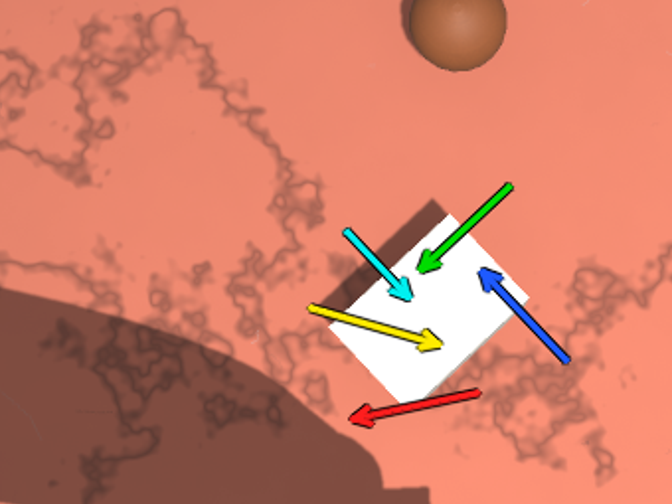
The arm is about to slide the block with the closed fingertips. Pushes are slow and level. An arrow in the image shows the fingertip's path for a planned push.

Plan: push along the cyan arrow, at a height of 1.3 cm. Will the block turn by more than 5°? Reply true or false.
false
